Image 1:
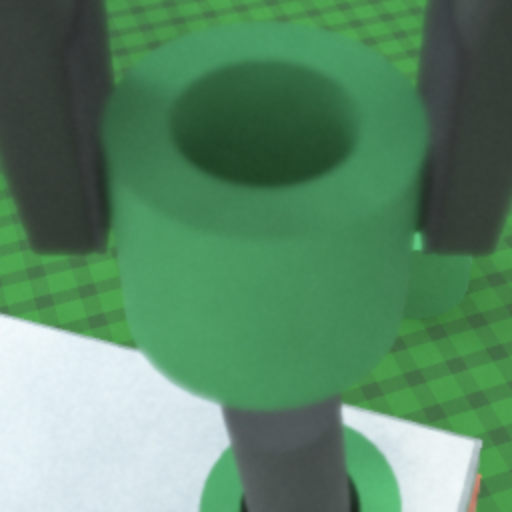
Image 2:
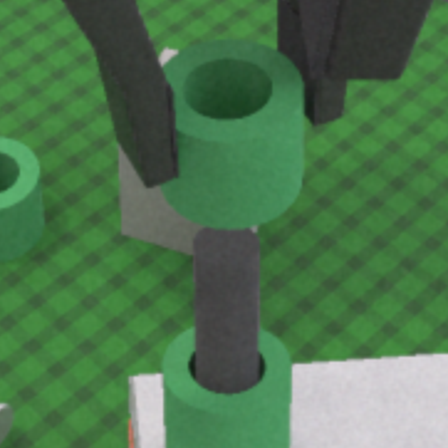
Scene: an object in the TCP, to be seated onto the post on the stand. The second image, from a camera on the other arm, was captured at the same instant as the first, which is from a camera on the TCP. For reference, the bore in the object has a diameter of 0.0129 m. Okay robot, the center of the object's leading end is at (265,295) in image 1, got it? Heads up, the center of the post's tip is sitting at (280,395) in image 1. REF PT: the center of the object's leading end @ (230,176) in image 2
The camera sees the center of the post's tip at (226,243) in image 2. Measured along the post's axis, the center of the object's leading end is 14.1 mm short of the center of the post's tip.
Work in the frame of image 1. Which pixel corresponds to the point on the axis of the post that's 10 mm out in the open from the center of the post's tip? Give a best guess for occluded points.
(270,338)

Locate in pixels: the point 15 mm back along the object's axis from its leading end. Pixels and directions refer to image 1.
(266,156)

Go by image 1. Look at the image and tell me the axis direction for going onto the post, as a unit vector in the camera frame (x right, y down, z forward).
[0.05, 0.59, 0.81]

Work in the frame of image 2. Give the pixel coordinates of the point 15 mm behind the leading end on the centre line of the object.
(228,105)

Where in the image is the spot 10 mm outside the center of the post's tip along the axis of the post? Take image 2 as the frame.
(226,193)

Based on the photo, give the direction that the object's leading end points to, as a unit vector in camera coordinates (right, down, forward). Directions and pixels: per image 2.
[0.08, 0.76, 0.65]

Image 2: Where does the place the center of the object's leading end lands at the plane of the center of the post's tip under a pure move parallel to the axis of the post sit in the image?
(230,249)

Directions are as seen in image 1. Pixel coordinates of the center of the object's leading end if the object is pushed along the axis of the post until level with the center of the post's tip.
(280,380)

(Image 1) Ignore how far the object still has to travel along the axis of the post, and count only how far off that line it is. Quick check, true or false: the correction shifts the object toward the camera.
True

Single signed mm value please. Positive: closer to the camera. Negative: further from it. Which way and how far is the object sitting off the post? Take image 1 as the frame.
-1.4

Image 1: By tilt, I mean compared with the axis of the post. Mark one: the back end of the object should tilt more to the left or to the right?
left

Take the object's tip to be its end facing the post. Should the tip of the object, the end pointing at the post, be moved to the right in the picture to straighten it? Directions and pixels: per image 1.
Yes

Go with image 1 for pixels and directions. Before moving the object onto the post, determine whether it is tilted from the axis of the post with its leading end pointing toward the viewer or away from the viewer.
Toward
